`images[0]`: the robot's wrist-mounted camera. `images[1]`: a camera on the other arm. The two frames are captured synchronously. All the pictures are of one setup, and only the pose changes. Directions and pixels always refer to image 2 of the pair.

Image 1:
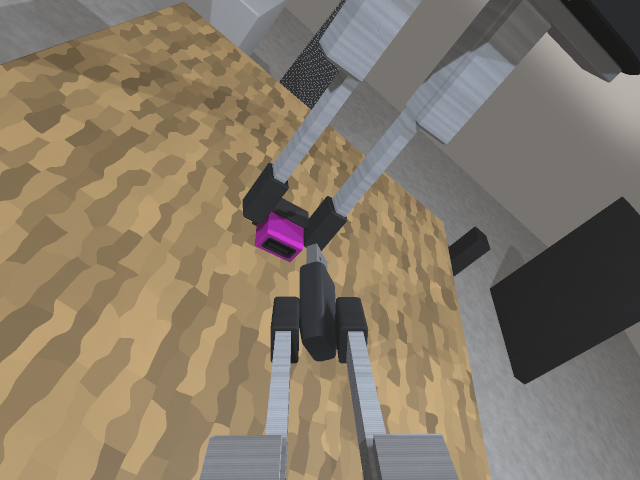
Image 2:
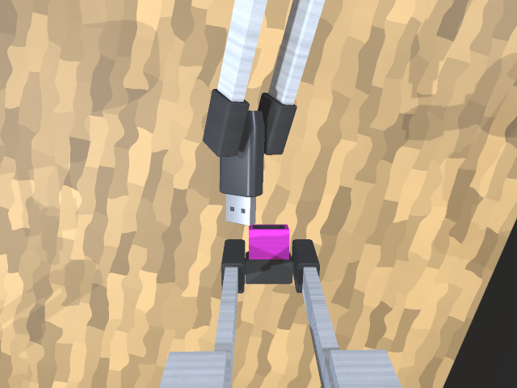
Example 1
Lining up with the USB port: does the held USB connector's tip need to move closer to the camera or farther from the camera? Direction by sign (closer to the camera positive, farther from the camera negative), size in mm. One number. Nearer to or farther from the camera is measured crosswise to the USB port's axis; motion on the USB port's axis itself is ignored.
-9.7
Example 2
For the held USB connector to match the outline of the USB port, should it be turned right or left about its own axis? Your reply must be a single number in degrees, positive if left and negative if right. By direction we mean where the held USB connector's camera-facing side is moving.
-32
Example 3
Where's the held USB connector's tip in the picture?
(240, 222)
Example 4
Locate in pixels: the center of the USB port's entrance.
(268, 226)

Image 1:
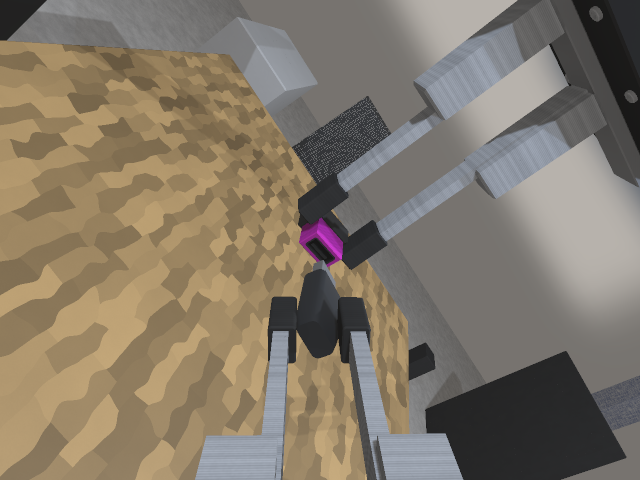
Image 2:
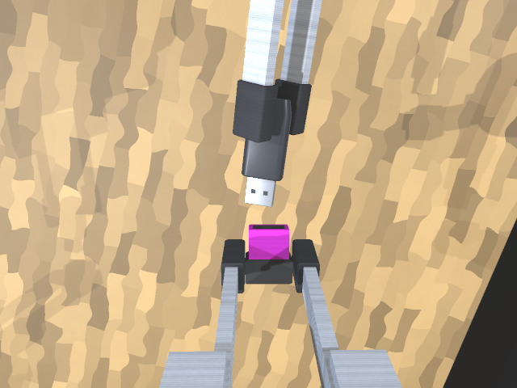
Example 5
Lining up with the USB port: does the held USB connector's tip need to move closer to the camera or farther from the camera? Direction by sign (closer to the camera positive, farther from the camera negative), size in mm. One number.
0.0
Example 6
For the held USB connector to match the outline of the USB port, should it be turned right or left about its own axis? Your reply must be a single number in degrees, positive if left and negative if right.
-11
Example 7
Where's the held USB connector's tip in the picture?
(258, 203)
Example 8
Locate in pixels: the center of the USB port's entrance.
(268, 226)
